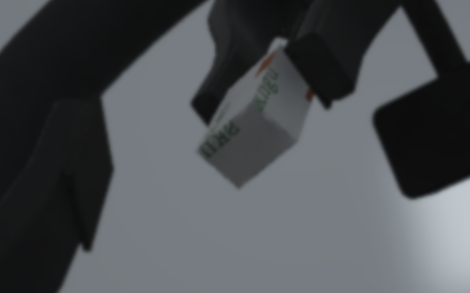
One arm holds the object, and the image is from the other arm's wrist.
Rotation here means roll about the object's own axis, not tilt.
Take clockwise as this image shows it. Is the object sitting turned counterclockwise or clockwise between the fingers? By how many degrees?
12° counterclockwise
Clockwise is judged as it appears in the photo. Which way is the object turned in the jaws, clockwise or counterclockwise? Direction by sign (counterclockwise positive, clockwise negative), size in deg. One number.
+12
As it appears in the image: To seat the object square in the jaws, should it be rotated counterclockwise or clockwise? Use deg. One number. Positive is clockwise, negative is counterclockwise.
+12
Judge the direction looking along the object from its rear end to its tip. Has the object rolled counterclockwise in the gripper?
no
